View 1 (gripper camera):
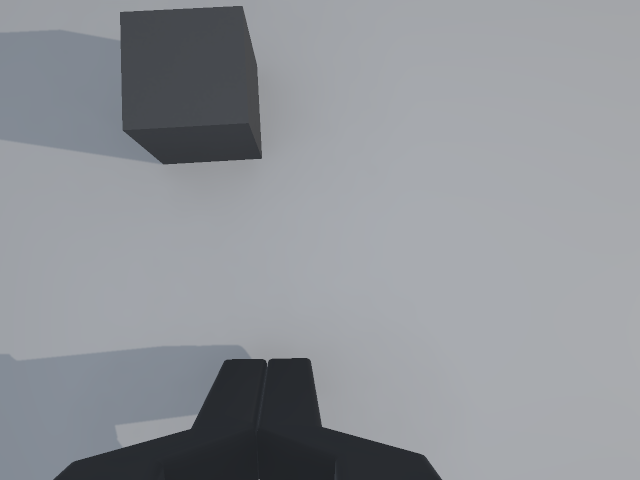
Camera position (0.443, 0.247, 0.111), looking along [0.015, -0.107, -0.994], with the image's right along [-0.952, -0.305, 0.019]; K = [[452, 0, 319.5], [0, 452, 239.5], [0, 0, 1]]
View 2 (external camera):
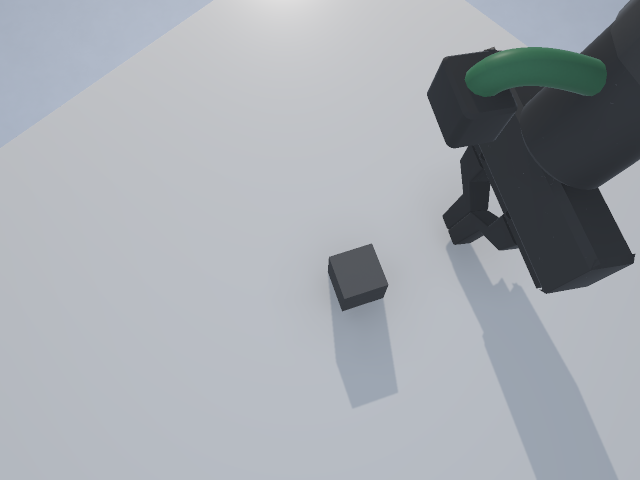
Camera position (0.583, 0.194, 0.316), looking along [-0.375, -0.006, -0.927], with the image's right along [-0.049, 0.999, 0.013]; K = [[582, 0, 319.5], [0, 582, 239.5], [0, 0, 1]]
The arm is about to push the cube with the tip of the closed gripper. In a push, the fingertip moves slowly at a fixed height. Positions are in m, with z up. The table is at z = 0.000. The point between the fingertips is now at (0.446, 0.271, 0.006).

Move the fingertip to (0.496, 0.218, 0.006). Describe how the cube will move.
It slides, and turns clockwise by about 40° (seen from above).
